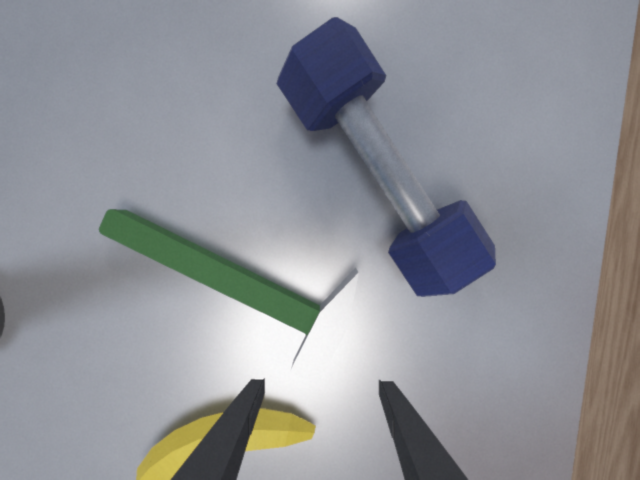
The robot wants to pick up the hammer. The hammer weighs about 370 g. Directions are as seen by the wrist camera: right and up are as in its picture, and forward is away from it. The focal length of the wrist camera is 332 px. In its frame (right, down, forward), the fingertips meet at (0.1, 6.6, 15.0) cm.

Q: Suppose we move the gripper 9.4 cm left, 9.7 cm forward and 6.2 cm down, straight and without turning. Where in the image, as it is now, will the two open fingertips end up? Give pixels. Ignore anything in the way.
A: (160, 411) and (228, 412)

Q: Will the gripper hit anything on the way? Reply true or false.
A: false

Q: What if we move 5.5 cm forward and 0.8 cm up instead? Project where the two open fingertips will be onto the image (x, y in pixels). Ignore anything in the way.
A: (280, 333) and (362, 334)

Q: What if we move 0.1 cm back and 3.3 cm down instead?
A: (265, 458) and (378, 461)

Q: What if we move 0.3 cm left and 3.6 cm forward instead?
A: (270, 356) and (361, 358)

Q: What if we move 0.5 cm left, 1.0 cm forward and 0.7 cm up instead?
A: (259, 360) and (364, 362)
